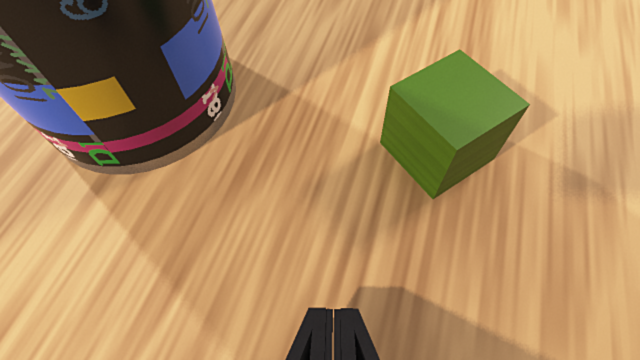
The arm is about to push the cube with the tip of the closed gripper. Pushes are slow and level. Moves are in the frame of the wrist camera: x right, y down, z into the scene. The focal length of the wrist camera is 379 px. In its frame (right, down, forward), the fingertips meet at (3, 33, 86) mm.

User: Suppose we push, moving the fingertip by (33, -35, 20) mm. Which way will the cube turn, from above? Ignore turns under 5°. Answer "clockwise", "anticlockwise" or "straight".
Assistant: anticlockwise

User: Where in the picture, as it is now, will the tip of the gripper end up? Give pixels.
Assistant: (449, 170)

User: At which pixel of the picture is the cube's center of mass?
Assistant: (446, 125)

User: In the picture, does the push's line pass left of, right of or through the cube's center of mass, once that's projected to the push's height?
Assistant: Right of it

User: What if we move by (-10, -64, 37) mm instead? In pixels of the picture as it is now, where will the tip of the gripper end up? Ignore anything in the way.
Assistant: (298, 82)

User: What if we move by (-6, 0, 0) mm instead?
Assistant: (307, 322)
